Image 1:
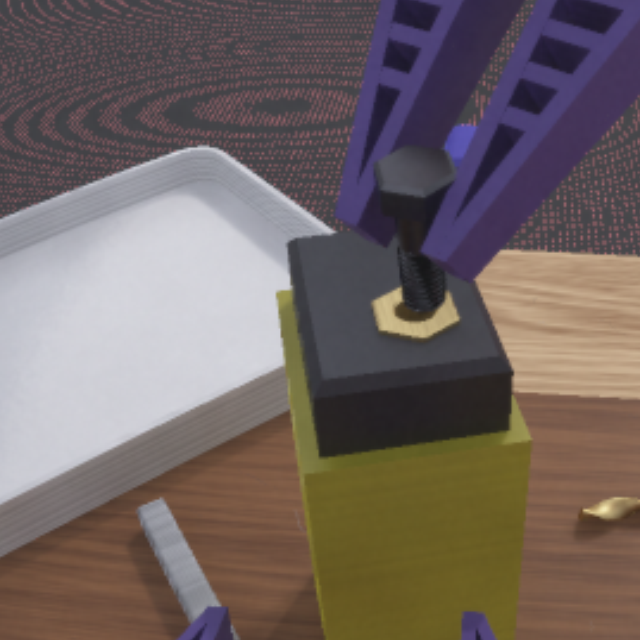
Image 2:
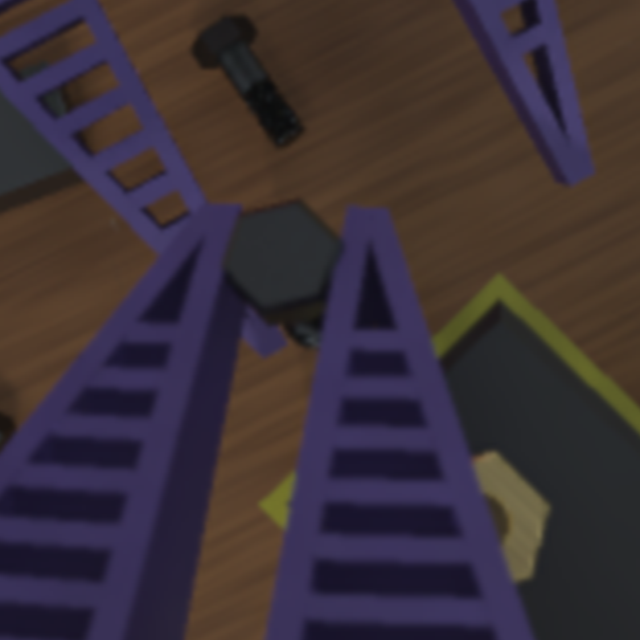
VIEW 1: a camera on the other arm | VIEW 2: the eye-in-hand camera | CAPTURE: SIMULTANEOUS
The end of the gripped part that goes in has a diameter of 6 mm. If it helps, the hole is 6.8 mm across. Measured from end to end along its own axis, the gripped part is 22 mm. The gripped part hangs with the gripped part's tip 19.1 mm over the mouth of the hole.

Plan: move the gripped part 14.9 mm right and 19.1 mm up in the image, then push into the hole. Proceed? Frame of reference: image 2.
Not yet. That move goes the wrong way. Tilt the gripped part's rear end 3 degrees right and 8 degrees down in the image, pivoting on its leading end. Move the gripped part 14.9 mm right and 19.1 mm down in the image. Then slide it straight in.
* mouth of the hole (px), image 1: (415, 308)
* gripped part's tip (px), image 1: (424, 298)
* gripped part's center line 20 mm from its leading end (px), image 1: (415, 177)
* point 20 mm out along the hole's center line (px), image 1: (413, 201)
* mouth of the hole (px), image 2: (475, 524)
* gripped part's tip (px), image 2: (313, 318)
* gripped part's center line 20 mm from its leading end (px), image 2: (282, 260)
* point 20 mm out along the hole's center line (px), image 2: (473, 525)
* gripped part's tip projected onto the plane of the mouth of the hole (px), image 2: (330, 337)
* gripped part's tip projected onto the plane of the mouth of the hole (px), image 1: (425, 406)
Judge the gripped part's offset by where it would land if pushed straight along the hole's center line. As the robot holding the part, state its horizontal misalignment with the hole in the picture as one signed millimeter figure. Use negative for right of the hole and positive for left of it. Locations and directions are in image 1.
-1.3 mm
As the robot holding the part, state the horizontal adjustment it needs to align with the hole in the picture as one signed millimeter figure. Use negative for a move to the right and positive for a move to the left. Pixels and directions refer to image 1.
+1.3 mm
